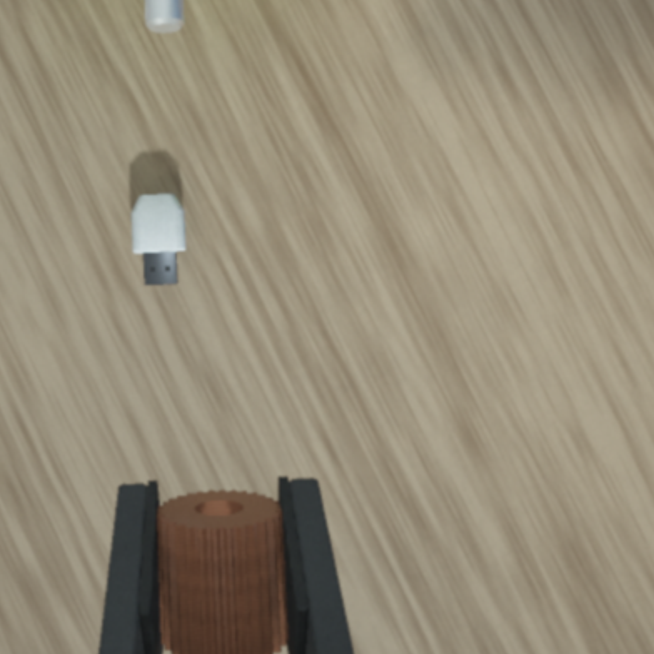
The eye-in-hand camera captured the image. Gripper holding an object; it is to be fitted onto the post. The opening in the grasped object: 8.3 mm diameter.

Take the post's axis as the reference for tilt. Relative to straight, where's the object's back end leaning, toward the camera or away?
It's leaning toward the camera.

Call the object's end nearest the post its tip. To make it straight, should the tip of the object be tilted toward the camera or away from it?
The tip should be tilted 5° toward the camera.

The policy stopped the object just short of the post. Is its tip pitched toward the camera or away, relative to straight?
Its tip is pitched away from the camera.

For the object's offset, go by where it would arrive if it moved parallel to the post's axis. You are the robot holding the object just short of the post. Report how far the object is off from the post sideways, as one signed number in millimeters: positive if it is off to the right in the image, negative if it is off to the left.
+5.6 mm

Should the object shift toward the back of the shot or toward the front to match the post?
Toward the front
